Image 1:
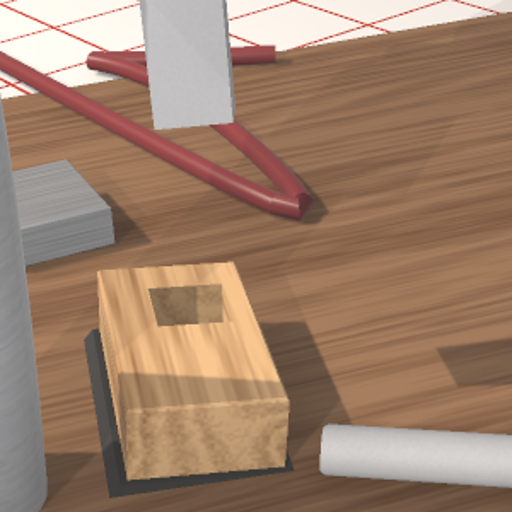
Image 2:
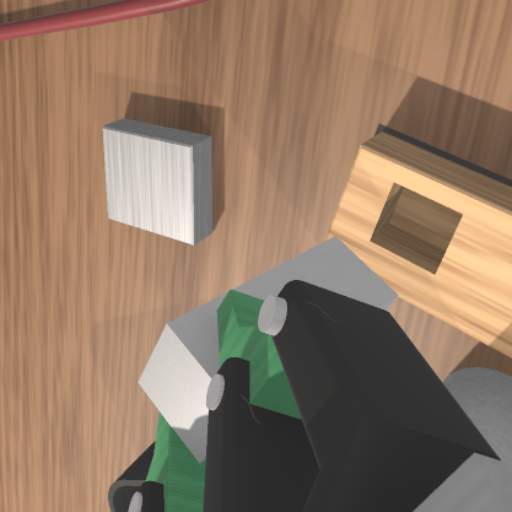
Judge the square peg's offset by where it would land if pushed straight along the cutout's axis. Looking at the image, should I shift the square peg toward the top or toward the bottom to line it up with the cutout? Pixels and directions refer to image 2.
Shift it toward the bottom of the image.

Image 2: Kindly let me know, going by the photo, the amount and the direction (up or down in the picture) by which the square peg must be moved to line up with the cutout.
Down, 1.1 mm

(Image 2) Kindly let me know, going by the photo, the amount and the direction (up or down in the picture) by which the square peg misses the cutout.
Up, 1.1 mm

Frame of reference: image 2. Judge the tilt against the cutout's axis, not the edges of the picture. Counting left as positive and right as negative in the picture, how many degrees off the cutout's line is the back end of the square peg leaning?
12°

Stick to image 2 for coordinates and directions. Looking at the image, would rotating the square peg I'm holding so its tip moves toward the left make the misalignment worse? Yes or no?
No

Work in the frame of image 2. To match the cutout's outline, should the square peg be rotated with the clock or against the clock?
against

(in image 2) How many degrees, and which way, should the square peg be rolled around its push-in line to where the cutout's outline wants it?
12° counterclockwise.

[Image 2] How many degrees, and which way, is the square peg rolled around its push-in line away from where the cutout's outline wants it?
12° clockwise.

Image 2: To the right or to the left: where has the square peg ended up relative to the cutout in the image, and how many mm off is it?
To the left, 0.8 mm

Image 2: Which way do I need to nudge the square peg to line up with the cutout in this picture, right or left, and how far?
Right, 0.8 mm
